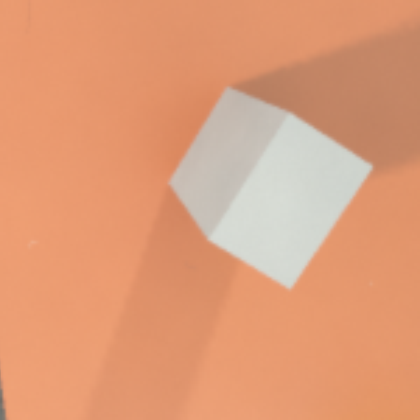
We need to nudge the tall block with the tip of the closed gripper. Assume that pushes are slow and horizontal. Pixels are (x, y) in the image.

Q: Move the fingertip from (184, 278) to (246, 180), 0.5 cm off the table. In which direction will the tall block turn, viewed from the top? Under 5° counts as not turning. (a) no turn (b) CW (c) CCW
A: c
